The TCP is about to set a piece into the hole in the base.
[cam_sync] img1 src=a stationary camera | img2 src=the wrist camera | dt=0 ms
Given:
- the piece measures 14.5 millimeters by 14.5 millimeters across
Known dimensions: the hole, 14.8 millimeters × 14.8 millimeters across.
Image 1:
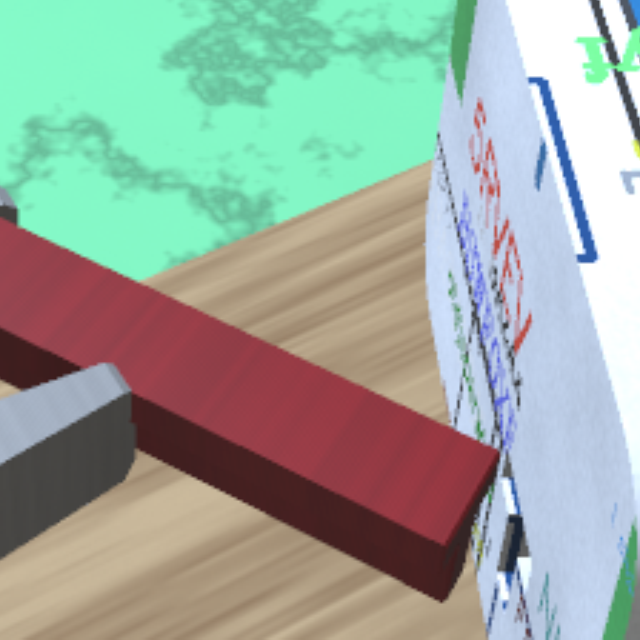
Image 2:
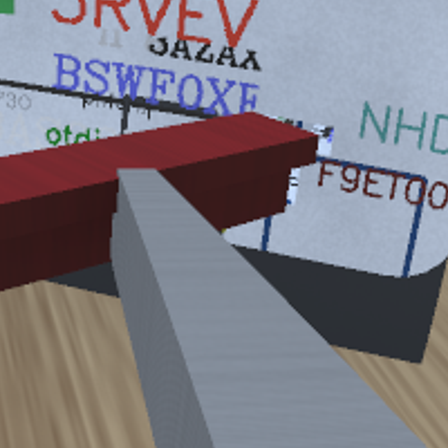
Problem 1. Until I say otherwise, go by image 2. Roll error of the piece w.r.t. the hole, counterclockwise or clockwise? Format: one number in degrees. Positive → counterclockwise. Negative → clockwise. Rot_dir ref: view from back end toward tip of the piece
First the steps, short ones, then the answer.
Across its tip, its midline runs from x=275, y=206 to x=286, y=122
Matched to the hole, that would run from x=274, y=206 to x=287, y=122
So it's rolled about 1° counterclockwise
=> 1
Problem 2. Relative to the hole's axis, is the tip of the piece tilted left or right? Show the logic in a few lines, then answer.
Tip at x=281, y=165
50 mm back along its center line: x=32, y=223
If it were straight, that would be at x=212, y=298
The difference has a component of 201.5 px left
At about 7.95 px/mm, that's 201.5 / 7.95 = 25.3 mm
Its back end leans asin(25.3 / 50) = 30° that way, so its tip points right
=> right
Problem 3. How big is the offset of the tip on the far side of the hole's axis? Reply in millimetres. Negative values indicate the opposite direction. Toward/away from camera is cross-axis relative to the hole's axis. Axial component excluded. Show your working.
Image 2: tip at x=281, y=165, hole at x=285, y=161
Image 1: tip at x=464, y=543, hole at x=509, y=549
Let g be the gap along the axis, d the offset away from image 2's camera, and s the offset to the right in image 2
s ≈ -0.3 mm
In image 2 it looks 0.8 mm out along the axis: 0.35 g + 0.94 d = 0.8
In image 1 it looks 4.6 mm out along the axis: 0.98 g + 0.19 d - 0.07 s = 4.6
Solving: g = 4.9 mm, d = -1.0 mm
=> -1.0
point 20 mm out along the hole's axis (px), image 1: x=320, y=550
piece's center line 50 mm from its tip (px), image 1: x=63, y=347
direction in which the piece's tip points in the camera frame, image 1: [0.87, 0.33, -0.38]
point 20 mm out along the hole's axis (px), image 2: x=264, y=203
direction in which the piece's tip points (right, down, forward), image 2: [0.84, -0.16, 0.52]
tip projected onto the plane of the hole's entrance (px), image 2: x=285, y=155
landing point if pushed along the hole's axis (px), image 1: x=510, y=543
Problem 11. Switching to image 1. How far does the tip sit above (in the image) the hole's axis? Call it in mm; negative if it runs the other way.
0.6
